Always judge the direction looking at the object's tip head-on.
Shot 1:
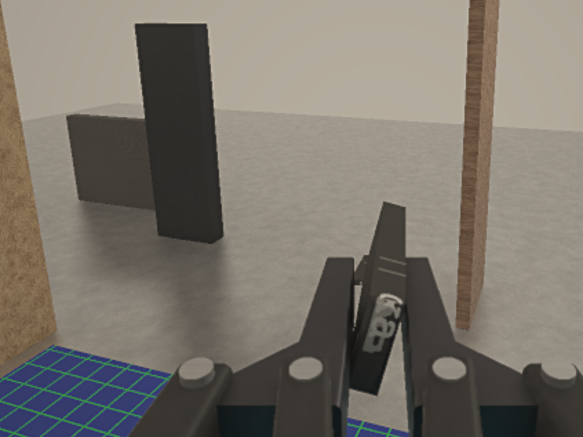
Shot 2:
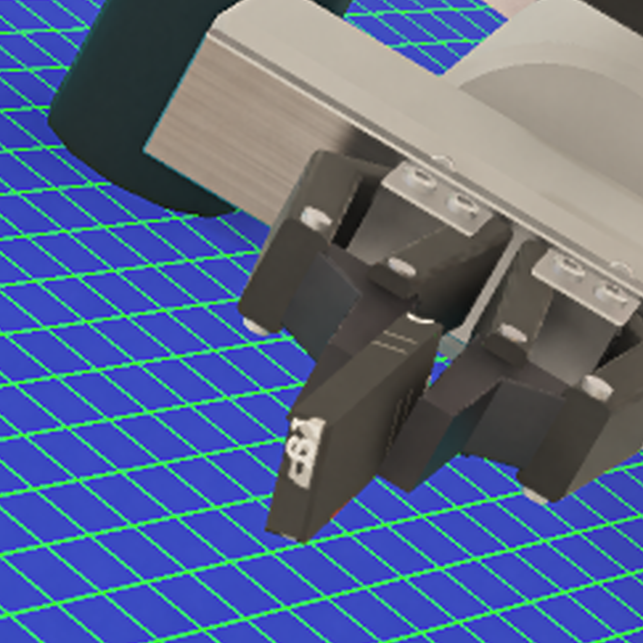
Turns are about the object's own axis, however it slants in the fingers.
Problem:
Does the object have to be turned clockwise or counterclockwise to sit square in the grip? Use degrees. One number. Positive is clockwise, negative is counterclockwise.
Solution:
15
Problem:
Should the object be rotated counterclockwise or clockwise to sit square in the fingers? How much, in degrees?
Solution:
Clockwise, 15 degrees
